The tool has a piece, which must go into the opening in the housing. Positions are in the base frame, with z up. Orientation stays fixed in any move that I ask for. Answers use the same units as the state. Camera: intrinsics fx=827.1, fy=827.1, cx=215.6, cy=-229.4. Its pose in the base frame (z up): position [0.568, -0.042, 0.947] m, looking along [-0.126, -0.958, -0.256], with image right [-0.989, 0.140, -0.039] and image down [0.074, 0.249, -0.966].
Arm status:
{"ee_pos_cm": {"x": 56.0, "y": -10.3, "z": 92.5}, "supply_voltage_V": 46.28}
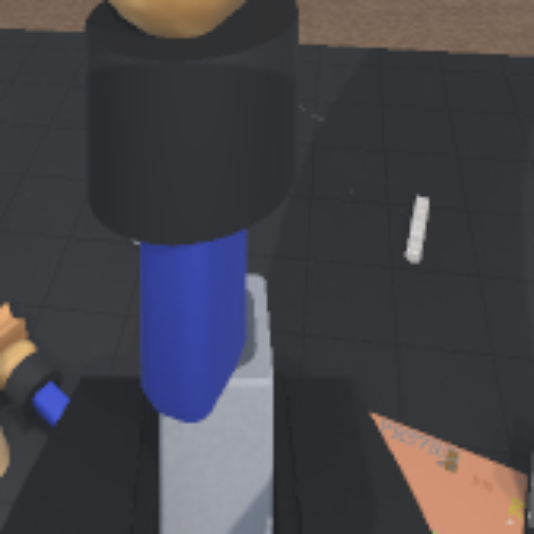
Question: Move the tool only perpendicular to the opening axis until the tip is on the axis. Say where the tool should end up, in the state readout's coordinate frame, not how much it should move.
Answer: {"x": 55.7, "y": -11.1, "z": 92.3}
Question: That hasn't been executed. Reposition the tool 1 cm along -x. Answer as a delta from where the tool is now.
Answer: {"x": -1.0, "y": 0.0, "z": 0.0}
